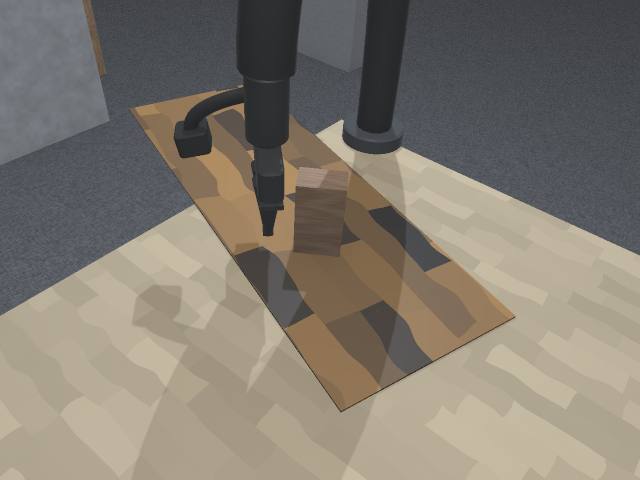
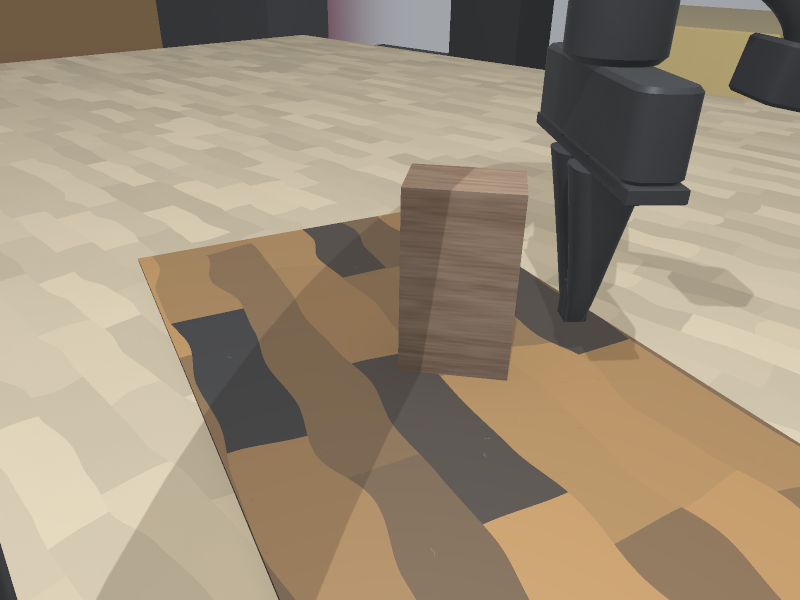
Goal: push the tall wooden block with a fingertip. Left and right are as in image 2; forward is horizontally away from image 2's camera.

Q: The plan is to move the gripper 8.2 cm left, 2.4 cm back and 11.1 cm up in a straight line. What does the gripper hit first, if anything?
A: The tall wooden block
